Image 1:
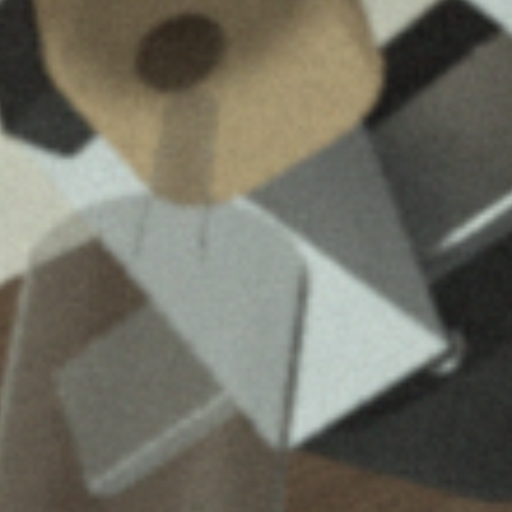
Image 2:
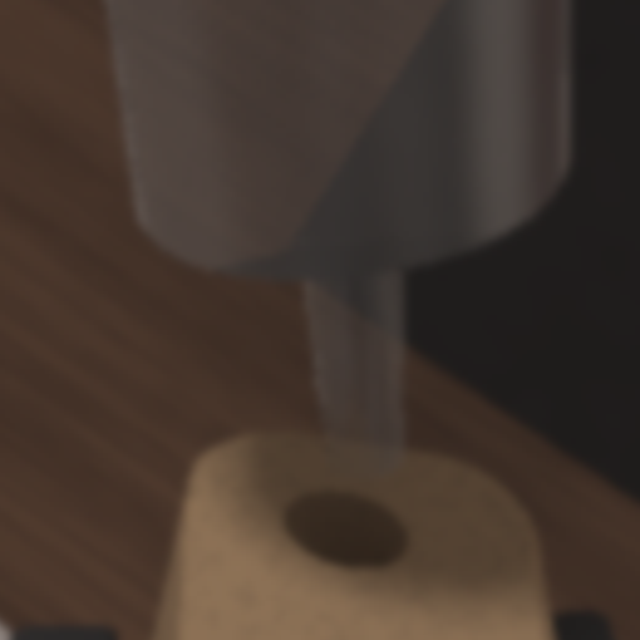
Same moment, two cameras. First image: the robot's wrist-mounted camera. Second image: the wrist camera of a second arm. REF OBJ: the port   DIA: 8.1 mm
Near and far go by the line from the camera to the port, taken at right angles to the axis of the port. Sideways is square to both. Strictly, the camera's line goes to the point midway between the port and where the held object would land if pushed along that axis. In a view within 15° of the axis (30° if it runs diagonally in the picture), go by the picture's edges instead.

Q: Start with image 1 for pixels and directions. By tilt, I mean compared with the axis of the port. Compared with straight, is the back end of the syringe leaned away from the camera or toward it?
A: Away from the camera

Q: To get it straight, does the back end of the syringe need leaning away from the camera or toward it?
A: Toward the camera

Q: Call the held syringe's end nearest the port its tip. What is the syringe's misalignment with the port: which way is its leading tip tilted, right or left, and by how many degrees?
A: Right, 16 degrees

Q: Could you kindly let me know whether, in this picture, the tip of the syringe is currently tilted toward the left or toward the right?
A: The tip is tilted toward the right.

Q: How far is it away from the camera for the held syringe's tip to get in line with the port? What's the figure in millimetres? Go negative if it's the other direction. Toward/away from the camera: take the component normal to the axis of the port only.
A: -1

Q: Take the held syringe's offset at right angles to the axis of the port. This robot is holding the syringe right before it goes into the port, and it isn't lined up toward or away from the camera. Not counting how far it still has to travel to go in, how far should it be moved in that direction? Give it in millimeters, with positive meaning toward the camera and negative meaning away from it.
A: +1 mm

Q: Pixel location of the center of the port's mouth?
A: (179, 54)

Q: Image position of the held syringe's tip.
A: (192, 106)

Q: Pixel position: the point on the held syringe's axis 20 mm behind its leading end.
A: (162, 291)

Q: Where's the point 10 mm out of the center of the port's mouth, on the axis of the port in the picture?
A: (196, 127)

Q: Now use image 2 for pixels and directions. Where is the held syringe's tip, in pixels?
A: (365, 459)

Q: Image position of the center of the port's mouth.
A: (345, 529)

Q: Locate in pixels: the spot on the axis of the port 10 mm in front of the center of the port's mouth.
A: (383, 403)

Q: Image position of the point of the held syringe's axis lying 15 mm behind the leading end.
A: (350, 245)

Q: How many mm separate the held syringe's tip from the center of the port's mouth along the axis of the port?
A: 6 mm

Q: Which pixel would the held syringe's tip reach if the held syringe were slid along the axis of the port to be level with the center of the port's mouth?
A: (342, 536)

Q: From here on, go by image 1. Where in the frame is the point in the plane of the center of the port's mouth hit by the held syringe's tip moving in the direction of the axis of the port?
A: (181, 61)
